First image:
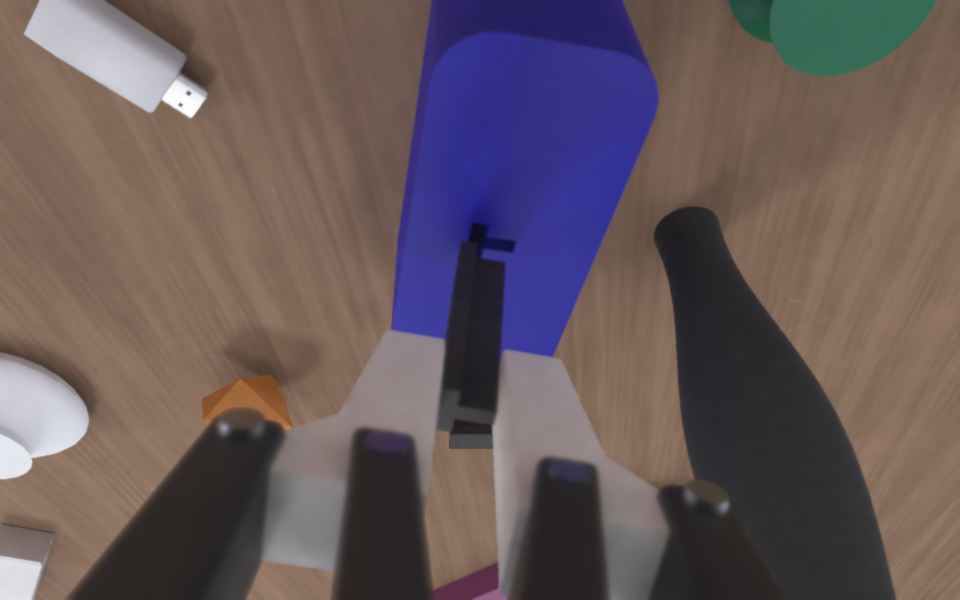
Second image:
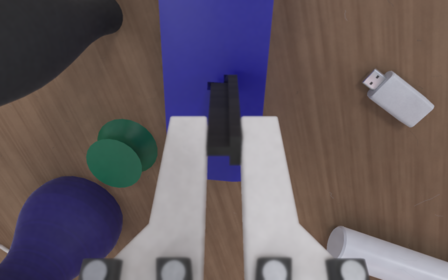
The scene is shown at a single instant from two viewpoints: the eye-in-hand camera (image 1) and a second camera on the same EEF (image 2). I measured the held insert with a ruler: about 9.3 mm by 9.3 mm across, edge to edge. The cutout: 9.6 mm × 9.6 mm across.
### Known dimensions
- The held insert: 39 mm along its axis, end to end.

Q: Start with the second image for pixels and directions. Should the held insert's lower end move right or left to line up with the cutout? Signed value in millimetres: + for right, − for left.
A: -1.4
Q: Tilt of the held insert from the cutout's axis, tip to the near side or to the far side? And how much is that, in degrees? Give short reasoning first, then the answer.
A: Tip at [223, 86]
30 mm back along its center line: [223, 132]
If it were straight, that would be at [211, 121]
The difference has a component of 6.6 px to the far side
At about 3.16 px/mm, that's 6.6 / 3.16 = 2.1 mm
Its rear end leans asin(2.1 / 30) = 4° that way, so its tip points to the near side
Answer: 4° to the near side
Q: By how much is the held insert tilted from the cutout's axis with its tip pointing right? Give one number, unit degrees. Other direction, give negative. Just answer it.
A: -8
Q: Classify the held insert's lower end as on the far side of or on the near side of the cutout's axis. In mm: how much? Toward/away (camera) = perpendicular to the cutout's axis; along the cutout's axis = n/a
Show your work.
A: The second image: tip at [223, 86], cutout at [219, 86]
The first image: tip at [480, 264], cutout at [491, 244]
Let g be the gap along the axis, d the offset away from the second image's camera, and s the offset to the right in the second image
s ≈ 1.4 mm
In the second image it looks -0.5 mm out along the axis: 0.34 g + 0.94 d - 0.02 s = -0.5
In the first image it looks 3.8 mm out along the axis: 0.67 g - 0.63 d - 0.4 s = 3.8
Solving: g = 4.5 mm, d = -2.1 mm
Answer: 2.1 mm to the near side
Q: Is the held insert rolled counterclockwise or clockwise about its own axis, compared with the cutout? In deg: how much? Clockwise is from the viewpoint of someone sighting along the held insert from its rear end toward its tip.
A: 1° counterclockwise
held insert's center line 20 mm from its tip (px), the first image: [474, 331]
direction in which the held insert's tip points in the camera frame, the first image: [0.06, -0.63, 0.78]
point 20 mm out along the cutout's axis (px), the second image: [212, 106]
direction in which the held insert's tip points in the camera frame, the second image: [0.00, -0.57, 0.82]
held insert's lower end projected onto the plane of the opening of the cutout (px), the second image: [225, 82]
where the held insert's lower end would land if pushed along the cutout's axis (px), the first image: [480, 248]
